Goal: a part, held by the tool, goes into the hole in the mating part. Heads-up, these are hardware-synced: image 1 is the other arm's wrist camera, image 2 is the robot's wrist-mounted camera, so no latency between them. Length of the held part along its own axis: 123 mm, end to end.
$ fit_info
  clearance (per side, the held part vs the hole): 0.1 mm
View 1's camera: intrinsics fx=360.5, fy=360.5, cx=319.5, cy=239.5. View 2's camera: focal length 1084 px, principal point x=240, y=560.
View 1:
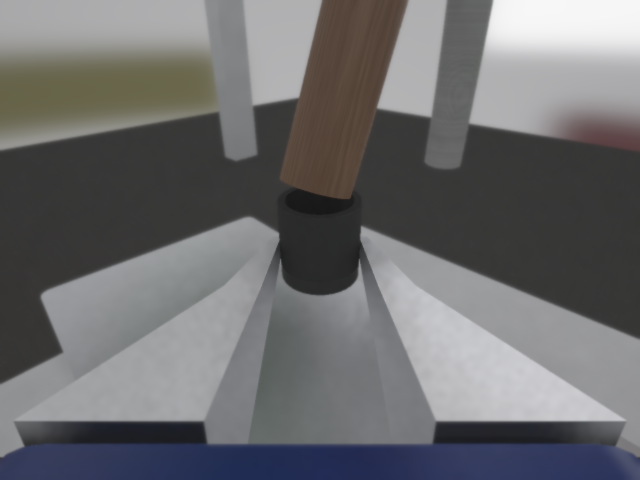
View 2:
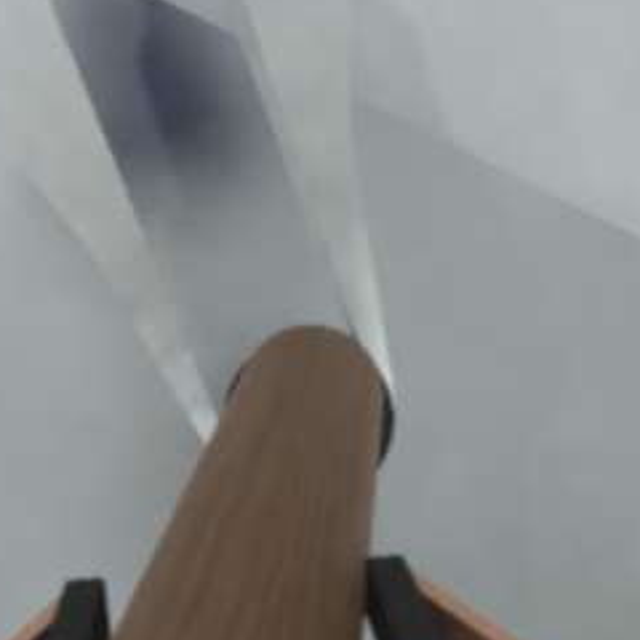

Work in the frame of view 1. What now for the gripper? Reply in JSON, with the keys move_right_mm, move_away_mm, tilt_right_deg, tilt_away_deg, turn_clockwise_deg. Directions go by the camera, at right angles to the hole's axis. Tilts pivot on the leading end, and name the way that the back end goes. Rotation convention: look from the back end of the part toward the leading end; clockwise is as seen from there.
{"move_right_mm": 1.6, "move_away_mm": 4.4, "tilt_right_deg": -16, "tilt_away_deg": -14, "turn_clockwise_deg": 0}
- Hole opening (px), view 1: x=319, y=199
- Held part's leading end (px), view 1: x=315, y=187
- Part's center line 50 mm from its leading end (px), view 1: x=353, y=45
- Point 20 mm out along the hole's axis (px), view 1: x=319, y=149
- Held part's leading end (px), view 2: x=311, y=396
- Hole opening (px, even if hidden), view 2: x=309, y=420
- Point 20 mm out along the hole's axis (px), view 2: x=318, y=420
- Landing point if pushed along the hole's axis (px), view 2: x=308, y=396
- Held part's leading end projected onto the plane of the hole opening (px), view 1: x=315, y=203
